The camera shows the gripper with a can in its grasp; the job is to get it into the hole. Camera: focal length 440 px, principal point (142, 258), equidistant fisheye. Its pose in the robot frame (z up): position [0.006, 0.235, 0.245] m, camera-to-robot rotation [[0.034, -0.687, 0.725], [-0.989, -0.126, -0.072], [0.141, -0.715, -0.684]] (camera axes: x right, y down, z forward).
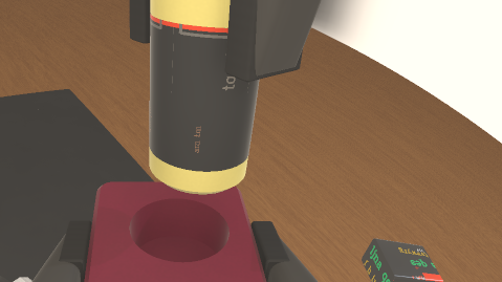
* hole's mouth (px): (179, 227)
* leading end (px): (197, 171)
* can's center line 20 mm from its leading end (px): (202, 103)
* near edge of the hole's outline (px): (176, 262)
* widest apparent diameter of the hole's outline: 99 px
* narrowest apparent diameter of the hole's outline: 63 px
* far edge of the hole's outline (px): (182, 198)
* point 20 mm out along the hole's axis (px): (183, 166)
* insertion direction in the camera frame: [0.00, 0.73, 0.69]
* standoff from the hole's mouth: 15.0 mm
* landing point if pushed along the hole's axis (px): (193, 214)
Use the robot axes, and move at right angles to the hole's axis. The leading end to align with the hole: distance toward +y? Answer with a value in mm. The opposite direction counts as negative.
+4.2
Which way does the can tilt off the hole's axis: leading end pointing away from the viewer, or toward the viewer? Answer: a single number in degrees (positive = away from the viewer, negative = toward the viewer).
0
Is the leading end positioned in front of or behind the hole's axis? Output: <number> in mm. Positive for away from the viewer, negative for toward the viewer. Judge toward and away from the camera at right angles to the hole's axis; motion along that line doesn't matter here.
+6.5
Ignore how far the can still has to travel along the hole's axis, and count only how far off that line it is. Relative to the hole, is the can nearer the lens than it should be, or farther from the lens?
Farther
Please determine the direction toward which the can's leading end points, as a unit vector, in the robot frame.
[0.00, -0.14, -0.99]
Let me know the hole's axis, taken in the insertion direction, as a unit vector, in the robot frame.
[0.00, -0.14, -0.99]
